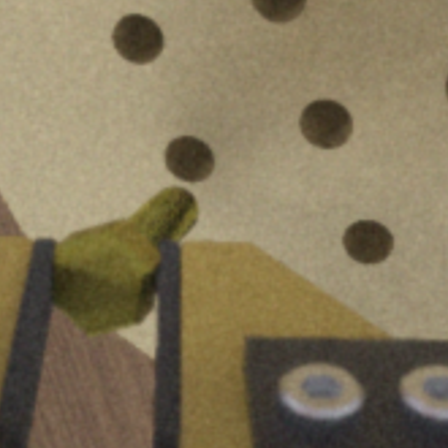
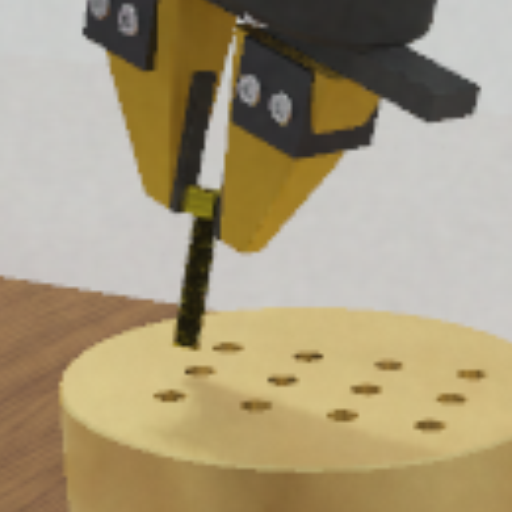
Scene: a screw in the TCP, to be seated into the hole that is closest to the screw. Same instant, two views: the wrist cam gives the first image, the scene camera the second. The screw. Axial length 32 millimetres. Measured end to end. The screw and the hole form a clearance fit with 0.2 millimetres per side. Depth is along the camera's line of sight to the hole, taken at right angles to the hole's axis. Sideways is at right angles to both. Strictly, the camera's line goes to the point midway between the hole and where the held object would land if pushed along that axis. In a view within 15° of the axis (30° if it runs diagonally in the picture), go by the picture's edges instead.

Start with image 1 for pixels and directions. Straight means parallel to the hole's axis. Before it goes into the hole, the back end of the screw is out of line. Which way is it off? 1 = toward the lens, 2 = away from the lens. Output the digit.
1
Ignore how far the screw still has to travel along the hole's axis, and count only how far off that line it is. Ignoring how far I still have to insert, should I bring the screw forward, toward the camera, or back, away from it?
I should bring it forward.
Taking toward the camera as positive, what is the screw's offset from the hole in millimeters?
-3 mm
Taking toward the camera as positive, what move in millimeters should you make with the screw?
3 mm
